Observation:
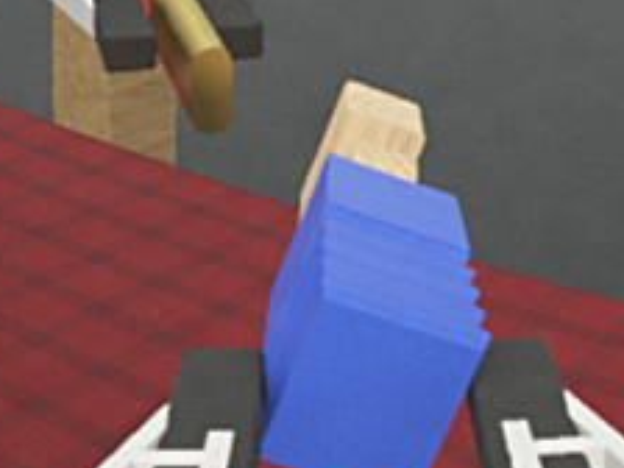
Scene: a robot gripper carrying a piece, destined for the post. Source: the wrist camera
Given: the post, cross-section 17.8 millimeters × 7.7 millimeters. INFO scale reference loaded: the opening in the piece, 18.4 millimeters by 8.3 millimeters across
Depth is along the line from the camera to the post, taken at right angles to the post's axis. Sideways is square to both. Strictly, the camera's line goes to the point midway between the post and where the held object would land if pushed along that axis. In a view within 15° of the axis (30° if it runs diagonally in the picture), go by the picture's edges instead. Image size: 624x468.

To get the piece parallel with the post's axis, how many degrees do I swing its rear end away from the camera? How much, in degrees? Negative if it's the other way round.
22.6

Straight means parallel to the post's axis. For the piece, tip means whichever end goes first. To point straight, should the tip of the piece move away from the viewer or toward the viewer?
toward

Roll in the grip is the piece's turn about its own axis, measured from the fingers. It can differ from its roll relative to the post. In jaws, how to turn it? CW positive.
-22.9°

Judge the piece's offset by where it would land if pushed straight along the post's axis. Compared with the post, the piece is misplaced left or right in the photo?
Right

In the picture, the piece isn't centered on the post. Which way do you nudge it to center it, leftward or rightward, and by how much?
Leftward, 17 mm

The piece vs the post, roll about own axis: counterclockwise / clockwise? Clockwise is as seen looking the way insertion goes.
clockwise

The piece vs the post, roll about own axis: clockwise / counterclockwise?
clockwise

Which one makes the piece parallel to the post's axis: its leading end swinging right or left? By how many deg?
left, 9.7°

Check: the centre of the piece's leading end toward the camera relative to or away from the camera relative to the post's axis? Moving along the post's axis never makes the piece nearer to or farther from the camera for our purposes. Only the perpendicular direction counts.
away

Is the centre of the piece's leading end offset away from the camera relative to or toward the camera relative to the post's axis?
away
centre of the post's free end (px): (211, 91)
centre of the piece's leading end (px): (359, 152)
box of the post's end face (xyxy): [190, 47, 233, 134]
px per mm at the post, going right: 5.6
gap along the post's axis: 4 mm
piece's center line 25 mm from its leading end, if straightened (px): (409, 221)
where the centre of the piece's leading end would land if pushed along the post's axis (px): (352, 141)
